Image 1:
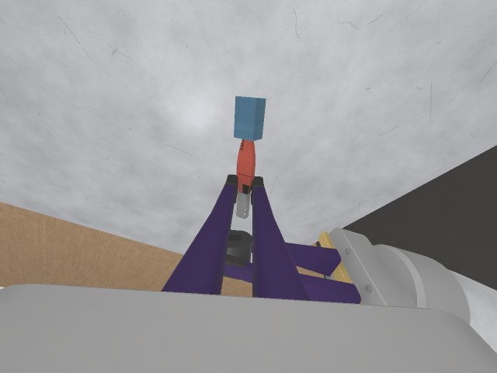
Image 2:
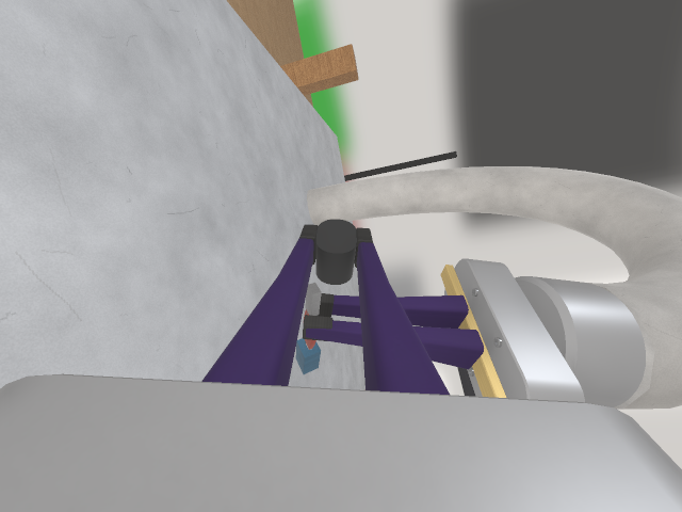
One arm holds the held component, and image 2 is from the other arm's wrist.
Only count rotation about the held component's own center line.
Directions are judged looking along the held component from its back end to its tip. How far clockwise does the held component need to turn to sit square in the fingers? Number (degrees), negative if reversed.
-30.9
